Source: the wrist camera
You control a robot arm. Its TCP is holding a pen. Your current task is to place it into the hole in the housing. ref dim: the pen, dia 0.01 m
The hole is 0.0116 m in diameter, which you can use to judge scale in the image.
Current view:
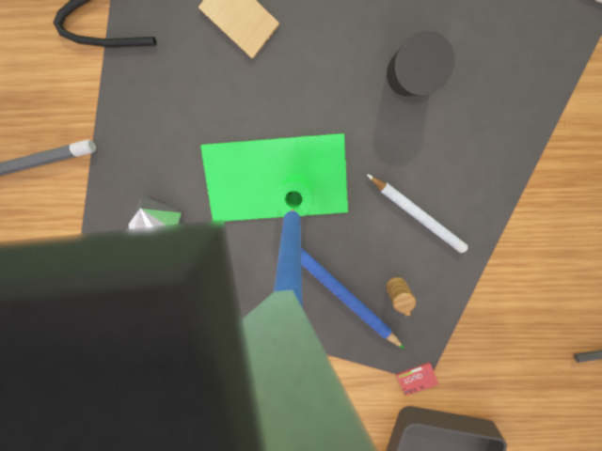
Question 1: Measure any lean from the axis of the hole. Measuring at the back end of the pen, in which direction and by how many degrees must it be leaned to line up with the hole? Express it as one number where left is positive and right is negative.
+3°

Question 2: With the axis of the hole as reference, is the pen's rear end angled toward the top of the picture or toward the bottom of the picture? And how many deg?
Down, 2 deg

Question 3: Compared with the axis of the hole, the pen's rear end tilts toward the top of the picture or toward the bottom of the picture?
Down

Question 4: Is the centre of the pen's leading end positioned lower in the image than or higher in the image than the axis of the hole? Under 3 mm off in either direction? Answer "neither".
Lower

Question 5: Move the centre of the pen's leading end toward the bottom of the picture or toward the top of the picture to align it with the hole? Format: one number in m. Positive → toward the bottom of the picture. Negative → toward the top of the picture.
-0.0050

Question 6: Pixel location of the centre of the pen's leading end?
(292, 209)

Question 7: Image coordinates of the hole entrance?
(293, 199)

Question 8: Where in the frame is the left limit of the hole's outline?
(285, 199)

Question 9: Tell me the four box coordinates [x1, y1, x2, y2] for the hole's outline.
[285, 191, 302, 208]

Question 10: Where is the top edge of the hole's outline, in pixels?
(293, 191)

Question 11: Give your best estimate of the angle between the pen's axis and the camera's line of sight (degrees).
16 deg

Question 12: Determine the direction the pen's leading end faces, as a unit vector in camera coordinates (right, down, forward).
[-0.03, -0.31, 0.95]

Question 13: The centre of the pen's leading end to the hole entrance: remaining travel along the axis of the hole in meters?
Can't tell exactly from nearly end-on: probably 0.0000 to 0.0240 m. A side view would settle it.

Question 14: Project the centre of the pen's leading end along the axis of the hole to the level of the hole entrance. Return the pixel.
(293, 207)
